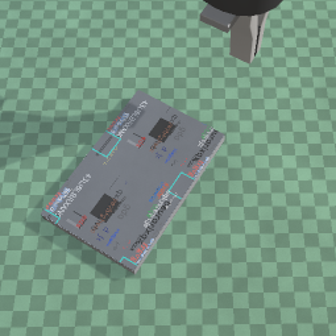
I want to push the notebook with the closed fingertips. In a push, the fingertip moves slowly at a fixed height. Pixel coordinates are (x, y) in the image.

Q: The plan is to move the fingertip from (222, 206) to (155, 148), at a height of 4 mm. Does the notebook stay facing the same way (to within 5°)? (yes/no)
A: no
